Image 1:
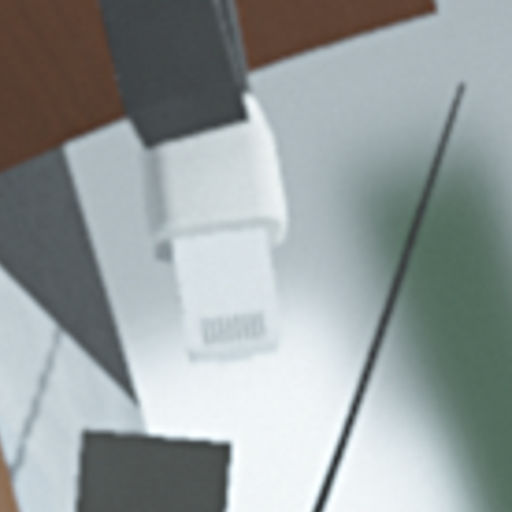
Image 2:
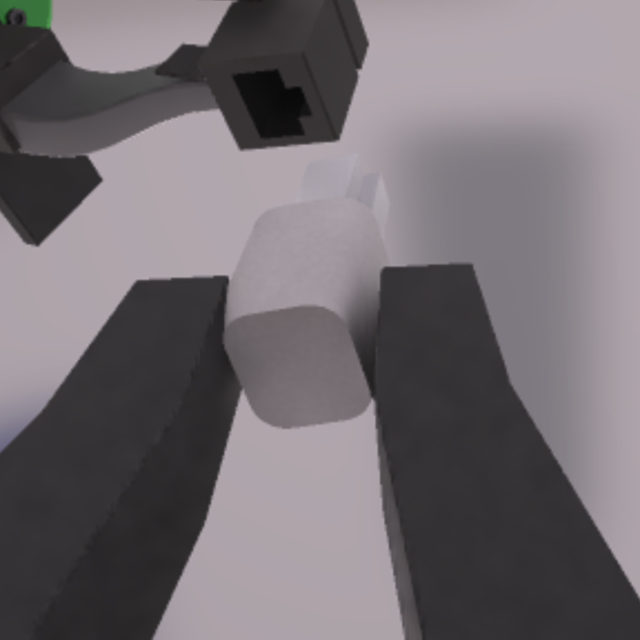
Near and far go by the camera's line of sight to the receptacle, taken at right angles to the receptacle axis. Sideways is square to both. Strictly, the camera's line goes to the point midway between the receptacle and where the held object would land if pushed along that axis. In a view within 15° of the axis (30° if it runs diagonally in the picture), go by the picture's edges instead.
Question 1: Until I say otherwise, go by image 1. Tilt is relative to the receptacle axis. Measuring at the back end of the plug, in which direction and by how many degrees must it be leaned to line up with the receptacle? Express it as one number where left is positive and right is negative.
-12°
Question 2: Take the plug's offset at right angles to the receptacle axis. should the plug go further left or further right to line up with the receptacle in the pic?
further left
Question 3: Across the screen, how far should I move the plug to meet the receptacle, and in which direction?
8 mm to the left
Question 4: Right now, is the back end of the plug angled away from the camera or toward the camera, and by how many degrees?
Away from the camera, 7 degrees
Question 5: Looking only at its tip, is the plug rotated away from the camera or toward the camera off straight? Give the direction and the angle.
Toward the camera, 7°
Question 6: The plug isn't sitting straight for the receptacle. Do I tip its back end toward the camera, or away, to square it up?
Toward
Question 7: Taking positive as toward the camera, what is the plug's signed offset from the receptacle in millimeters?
-11 mm
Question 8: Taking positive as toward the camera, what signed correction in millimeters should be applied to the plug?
+11 mm
